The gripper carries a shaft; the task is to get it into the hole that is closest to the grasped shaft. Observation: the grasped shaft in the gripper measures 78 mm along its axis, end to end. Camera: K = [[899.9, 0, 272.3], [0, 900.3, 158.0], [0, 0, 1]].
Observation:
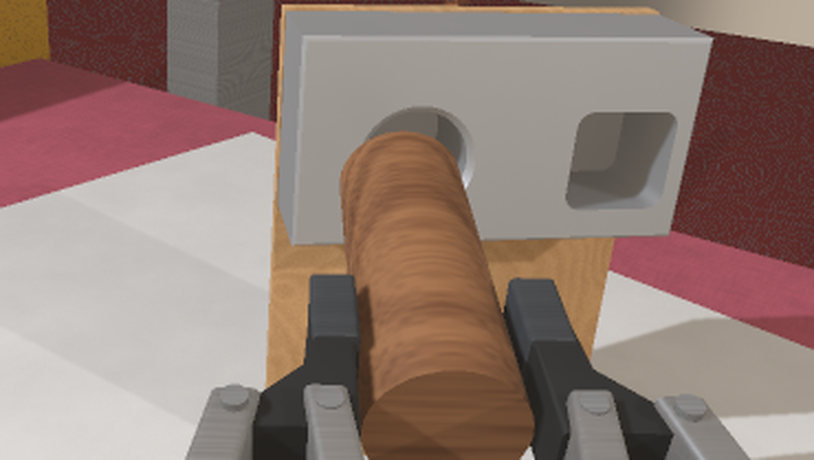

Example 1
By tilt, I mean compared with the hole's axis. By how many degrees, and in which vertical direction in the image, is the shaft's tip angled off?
9° up
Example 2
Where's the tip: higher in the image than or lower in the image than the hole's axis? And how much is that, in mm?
Higher, 11.3 mm
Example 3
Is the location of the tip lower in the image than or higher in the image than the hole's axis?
Higher
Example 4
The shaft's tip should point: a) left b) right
a
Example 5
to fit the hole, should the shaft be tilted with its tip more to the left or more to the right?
left
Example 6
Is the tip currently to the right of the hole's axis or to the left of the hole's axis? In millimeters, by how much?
Left, 15.5 mm
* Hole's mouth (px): (416, 164)
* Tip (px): (399, 183)
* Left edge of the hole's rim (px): (363, 167)
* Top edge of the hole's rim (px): (419, 113)
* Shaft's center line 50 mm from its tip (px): (425, 322)
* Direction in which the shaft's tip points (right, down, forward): [0.02, -0.52, 0.85]
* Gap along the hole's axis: 37.6 mm
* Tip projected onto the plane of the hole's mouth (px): (365, 130)
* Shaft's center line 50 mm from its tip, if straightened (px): (466, 286)
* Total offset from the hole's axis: 19.2 mm
